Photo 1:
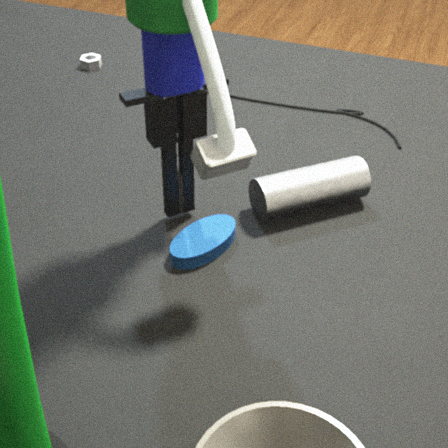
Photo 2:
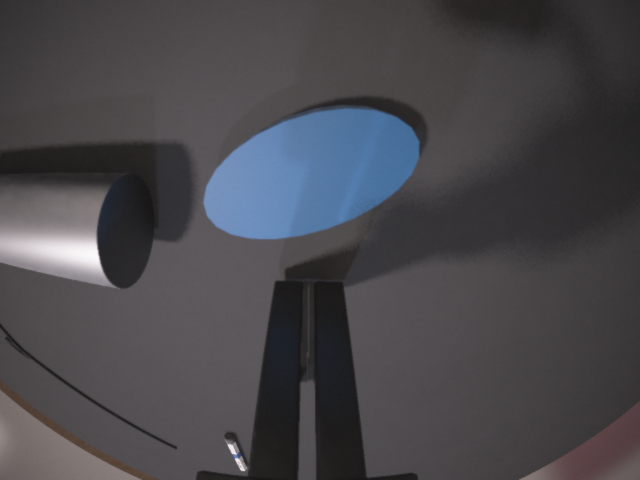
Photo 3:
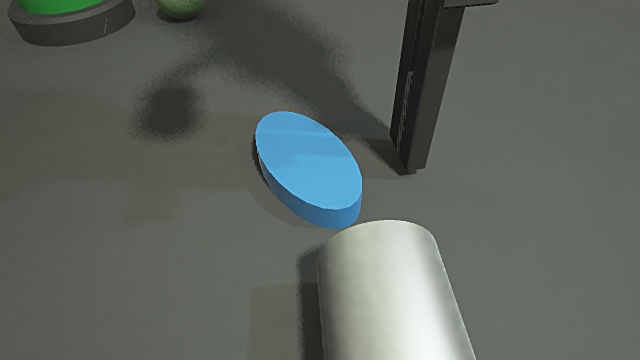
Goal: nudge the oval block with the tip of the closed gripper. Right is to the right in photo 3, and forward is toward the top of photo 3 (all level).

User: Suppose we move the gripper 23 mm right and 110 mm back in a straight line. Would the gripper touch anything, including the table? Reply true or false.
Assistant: false
